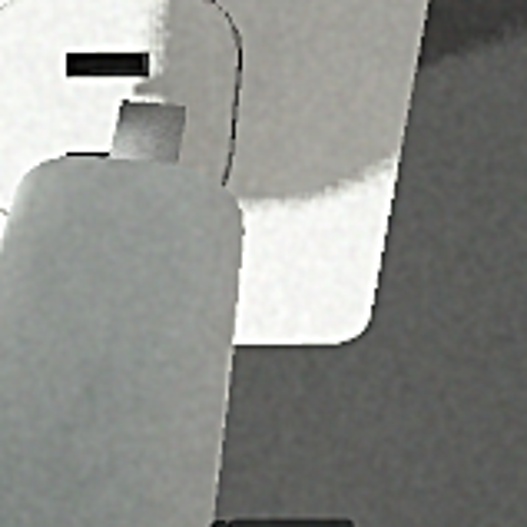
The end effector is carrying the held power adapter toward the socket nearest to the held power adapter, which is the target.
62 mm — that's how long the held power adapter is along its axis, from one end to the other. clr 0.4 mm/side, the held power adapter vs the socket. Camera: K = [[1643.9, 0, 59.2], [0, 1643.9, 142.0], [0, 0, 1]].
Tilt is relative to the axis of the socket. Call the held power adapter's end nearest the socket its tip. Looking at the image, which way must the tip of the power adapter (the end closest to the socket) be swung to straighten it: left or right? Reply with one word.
left
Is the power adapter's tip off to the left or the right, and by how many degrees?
The right, 11°
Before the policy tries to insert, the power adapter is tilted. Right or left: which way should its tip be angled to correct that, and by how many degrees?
Left, 11 degrees
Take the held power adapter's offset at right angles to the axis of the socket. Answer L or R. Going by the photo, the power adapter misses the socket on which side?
R
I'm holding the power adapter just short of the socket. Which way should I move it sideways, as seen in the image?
Left.
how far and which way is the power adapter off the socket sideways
4.1 mm right
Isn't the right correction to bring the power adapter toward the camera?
Yes
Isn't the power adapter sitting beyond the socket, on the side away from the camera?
Yes
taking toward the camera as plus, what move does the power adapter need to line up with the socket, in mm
+4.2 mm
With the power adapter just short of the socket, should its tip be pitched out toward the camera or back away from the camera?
Out toward the camera
